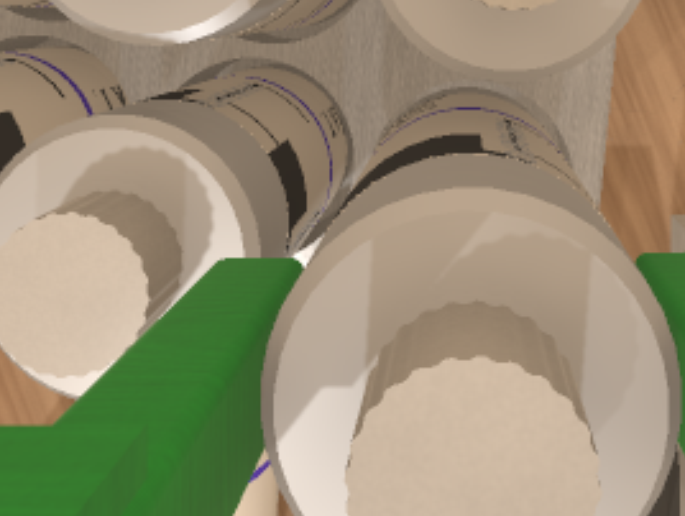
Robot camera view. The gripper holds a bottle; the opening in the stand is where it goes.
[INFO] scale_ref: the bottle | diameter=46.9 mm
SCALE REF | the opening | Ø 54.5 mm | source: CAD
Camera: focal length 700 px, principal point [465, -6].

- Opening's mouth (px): [470, 182]
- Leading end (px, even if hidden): [466, 179]
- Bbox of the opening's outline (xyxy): [367, 79, 573, 286]
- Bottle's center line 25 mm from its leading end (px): [467, 208]
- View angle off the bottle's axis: 14°
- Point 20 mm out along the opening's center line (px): [471, 204]
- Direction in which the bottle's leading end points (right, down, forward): [0.00, 0.01, 1.00]
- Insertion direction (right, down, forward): [0.00, 0.01, 1.00]
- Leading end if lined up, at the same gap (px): [471, 192]
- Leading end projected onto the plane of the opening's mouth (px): [466, 170]

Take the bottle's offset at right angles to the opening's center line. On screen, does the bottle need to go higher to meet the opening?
No

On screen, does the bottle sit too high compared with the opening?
Yes
